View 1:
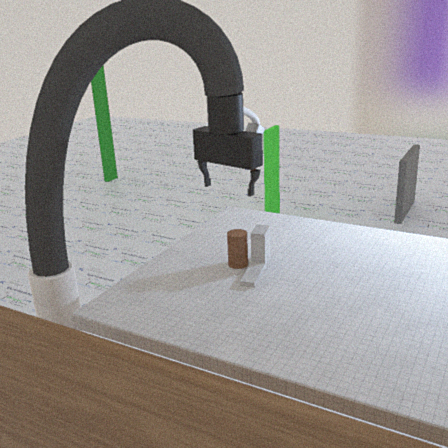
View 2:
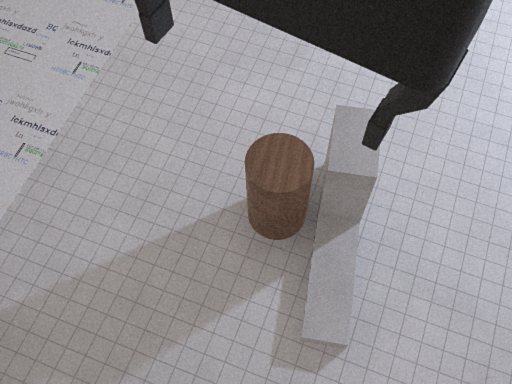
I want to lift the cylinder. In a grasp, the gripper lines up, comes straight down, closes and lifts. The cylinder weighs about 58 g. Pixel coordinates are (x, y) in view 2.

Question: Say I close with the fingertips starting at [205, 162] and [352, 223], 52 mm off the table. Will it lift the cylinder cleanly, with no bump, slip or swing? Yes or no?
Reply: Yes
